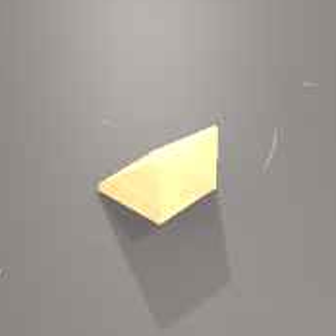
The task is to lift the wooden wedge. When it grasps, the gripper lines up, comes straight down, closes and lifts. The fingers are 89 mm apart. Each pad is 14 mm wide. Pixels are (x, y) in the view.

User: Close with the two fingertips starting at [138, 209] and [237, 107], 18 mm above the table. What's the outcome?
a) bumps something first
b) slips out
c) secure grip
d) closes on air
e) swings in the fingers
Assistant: c
